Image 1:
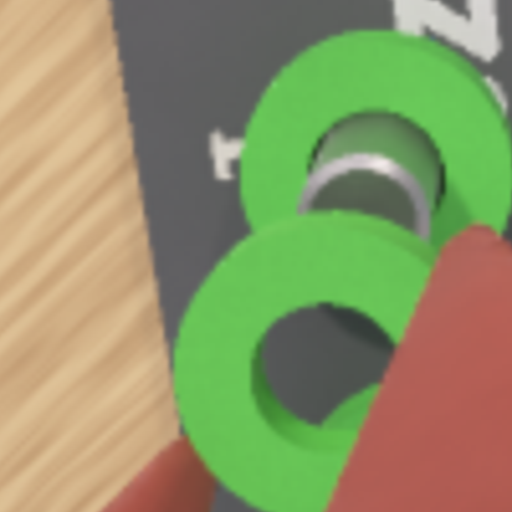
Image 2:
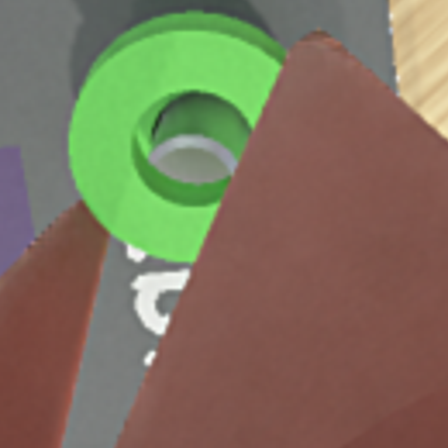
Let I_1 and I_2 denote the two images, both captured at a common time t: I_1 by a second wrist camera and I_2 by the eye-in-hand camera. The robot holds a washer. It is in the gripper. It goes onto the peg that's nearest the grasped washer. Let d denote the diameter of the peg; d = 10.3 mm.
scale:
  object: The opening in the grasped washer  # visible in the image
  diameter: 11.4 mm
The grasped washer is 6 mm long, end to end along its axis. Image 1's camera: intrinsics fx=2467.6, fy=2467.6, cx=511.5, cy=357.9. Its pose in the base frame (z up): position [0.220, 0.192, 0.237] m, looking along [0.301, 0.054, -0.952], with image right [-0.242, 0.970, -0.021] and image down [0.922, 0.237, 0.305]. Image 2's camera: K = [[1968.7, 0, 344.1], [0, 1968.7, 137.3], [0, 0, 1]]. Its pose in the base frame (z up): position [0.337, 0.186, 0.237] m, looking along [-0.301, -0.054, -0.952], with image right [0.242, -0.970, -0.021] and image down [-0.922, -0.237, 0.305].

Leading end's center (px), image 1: (337,358)
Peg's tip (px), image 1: (362,222)
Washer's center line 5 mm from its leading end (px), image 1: (329,375)
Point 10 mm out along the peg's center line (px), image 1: (351,257)
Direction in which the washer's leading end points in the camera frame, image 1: [0.06, -0.26, 0.96]
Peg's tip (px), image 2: (191,188)
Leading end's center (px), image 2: (197,127)
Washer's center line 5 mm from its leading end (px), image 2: (194,145)
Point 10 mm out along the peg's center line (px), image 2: (181,223)
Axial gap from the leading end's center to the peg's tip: 7.2 mm
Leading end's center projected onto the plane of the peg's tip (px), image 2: (203,104)
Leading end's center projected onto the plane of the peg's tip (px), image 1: (346,329)
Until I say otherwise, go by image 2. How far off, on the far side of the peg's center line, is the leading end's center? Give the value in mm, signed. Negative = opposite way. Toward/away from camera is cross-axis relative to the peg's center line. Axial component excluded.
-8.6
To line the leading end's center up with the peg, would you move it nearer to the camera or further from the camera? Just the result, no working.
Further
